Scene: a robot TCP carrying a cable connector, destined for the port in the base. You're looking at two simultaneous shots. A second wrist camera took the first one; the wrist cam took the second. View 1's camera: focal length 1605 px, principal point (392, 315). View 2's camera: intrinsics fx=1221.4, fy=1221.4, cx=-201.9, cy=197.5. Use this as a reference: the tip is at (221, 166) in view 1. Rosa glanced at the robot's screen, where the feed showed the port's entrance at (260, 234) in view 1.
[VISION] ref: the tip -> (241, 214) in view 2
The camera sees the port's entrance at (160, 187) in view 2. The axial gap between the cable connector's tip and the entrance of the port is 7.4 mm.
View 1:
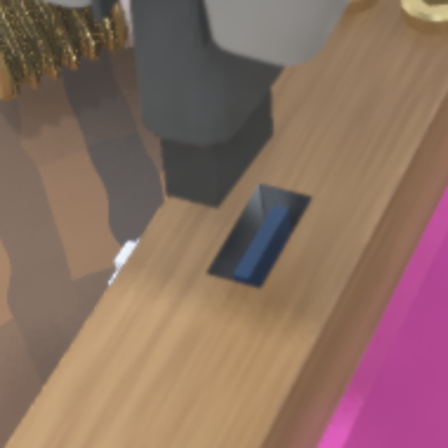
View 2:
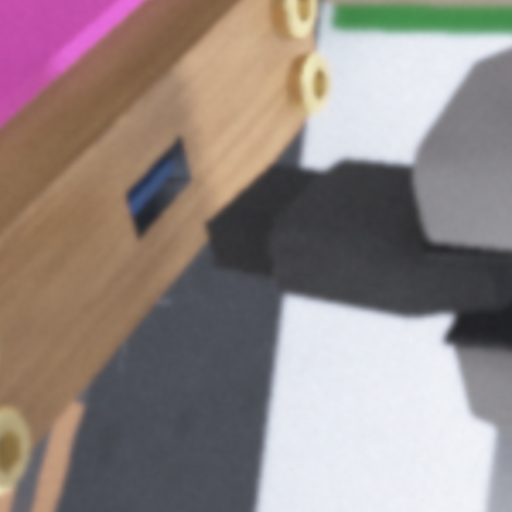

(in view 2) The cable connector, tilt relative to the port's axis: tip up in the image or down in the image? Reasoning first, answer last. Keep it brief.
Tip at (241, 214)
10 mm back along its center line: (346, 229)
If it were straight, that would be at (353, 220)
The difference has a component of 9.3 px down in the image
At about 11.81 px/mm, that's 9.3 / 11.81 = 0.8 mm
Its back end leans asin(0.8 / 10) = 5° that way, so its tip points up in the image
So: up

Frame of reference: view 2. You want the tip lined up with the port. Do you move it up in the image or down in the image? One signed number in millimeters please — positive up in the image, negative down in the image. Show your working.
Tip at (241, 214), port at (160, 187)
Gap along the axis ≈ 7.4 mm
Pushed straight in, it lands at (167, 210)
Its miss has a component of 22.7 px down in the image
Scale that way ≈ 10.56 px/mm
Offset = 22.7 / 10.56 = 2.1 mm
So: 2.1

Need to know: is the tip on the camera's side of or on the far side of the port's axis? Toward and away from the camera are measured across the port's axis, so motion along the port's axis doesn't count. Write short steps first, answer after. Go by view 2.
View 2: tip at (241, 214), port at (160, 187)
View 1: tip at (221, 166), port at (260, 234)
Let g be the gap along the axis, d the offset away from view 2's camera, and s the offset downward in view 2
s ≈ 2.1 mm
In view 2 it looks 7.2 mm out along the axis: 0.87 g + 0.49 d - 0.01 s = 7.2
In view 1 it looks -2.4 mm across the axis (right is positive): -0.88 d - 0.47 s = -2.4
Solving: g = 7.4 mm, d = 1.6 mm
So: far side

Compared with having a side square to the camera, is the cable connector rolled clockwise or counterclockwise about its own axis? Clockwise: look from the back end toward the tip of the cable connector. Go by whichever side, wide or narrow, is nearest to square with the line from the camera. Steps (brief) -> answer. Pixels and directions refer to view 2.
Across its tip, its midline runs from (236, 192) to (246, 235)
Square to the camera, that would run from (245, 189) to (237, 239)
So it's rolled about 36° counterclockwise
So: counterclockwise

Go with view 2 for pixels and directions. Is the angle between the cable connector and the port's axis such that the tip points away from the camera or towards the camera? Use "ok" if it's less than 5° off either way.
away

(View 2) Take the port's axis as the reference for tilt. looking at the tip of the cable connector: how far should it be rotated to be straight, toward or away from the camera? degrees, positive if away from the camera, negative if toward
-7°
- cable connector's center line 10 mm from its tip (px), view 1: (213, 63)
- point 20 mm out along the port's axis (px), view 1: (235, 53)
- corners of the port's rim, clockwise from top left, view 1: (259, 182), (313, 196), (261, 289), (204, 273)
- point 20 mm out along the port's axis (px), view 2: (379, 196)
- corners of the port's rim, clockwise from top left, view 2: (181, 134), (192, 180), (138, 242), (124, 194)
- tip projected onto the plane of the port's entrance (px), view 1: (230, 228)
